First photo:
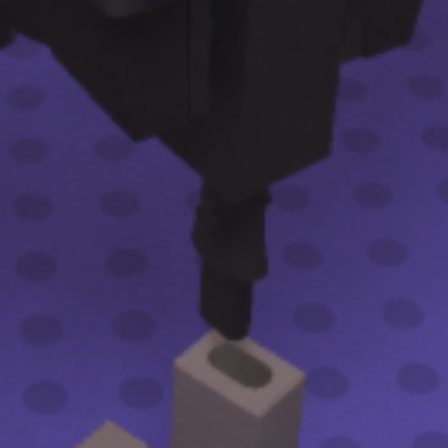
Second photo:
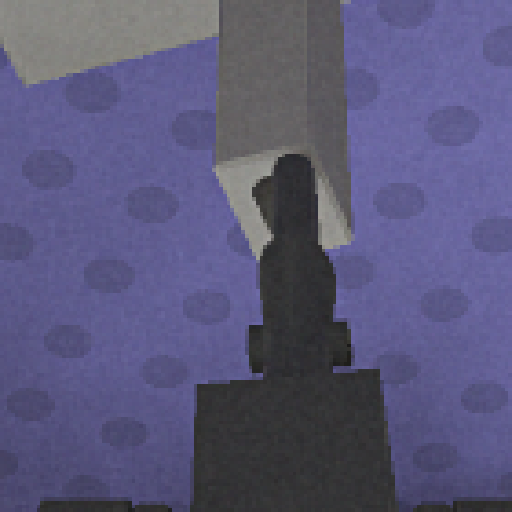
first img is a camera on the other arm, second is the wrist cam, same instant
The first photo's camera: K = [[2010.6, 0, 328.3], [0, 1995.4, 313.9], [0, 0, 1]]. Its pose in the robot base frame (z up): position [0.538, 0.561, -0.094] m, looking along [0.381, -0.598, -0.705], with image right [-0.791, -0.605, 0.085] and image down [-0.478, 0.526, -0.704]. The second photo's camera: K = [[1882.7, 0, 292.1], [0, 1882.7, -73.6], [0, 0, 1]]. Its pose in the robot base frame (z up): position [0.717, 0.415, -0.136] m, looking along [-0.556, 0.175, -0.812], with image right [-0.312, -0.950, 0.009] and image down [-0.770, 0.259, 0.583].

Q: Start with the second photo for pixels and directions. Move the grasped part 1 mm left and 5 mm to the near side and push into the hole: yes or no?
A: No. That move goes the wrong way. Roll the grasped part 11 deg counterclockwise, as seen from its rear end. Shift the grasped part 1 mm left and 5 mm to the far side. Then push it straight in.
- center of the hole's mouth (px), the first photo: [240, 366]
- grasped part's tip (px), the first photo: [224, 321]
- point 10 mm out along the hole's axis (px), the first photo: [245, 296]
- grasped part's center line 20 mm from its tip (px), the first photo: [234, 175]
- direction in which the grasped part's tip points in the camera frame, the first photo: [-0.09, 0.70, 0.71]
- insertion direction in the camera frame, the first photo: [-0.09, 0.70, 0.71]
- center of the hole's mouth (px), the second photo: [284, 207]
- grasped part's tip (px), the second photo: [295, 183]
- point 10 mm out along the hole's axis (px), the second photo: [285, 304]
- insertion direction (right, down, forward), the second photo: [-0.01, -0.58, 0.81]
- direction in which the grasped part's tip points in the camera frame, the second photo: [-0.01, -0.59, 0.81]
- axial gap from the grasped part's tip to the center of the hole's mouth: 2 mm
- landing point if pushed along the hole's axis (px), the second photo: [295, 164]
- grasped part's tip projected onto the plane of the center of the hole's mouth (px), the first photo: [223, 335]
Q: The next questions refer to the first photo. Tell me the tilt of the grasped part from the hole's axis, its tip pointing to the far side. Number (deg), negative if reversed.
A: 0
